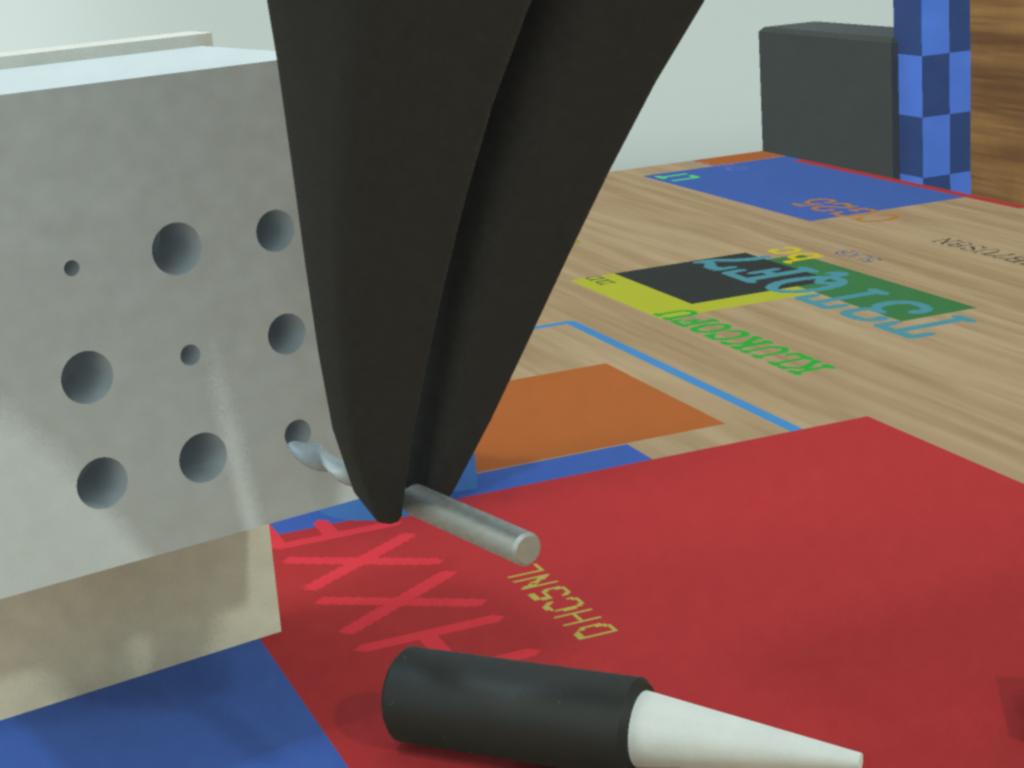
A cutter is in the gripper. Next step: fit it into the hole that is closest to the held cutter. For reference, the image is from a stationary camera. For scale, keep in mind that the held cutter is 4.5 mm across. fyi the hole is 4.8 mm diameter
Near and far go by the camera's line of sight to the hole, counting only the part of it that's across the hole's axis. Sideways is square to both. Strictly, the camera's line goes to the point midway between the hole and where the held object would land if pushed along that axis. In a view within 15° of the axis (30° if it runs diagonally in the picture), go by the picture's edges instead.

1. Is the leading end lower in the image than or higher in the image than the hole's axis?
Lower
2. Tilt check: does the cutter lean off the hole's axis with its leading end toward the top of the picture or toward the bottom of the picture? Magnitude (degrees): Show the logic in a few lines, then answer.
Leading end at (299, 448)
50 mm back along its center line: (470, 524)
If it were straight, that would be at (471, 527)
The difference has a component of 2.2 px toward the top of the picture
At about 7.43 px/mm, that's 2.2 / 7.43 = 0.3 mm
Its tail end leans asin(0.3 / 50) = 0° that way
So: 0 degrees
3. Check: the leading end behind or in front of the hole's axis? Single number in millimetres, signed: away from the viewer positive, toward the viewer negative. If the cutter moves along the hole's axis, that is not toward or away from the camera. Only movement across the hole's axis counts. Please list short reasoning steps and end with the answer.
Leading end at (299, 448), hole at (297, 433)
Gap along the axis ≈ 6.5 mm
Pushed straight in, it lands at (280, 439)
Its miss has a component of 13.1 px toward the viewer
Scale that way ≈ 5.39 px/mm
Offset = 13.1 / 5.39 = 2.4 mm
So: -2.4
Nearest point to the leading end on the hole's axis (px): (316, 442)
